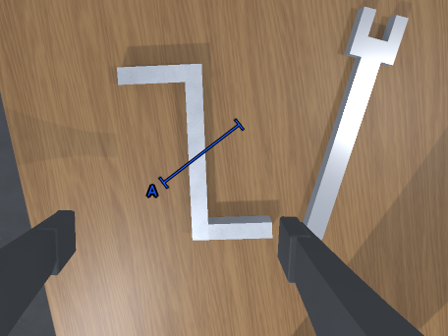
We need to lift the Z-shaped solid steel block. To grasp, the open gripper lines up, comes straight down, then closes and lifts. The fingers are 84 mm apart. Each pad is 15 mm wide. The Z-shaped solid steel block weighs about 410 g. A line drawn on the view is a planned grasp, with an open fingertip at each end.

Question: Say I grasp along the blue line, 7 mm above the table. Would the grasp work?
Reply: Yes
